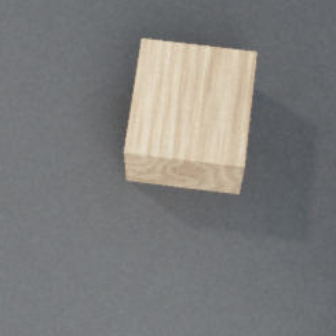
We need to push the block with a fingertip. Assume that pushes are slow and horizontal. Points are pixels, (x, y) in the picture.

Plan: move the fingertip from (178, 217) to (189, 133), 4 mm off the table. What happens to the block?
It slides along with almost no turn.
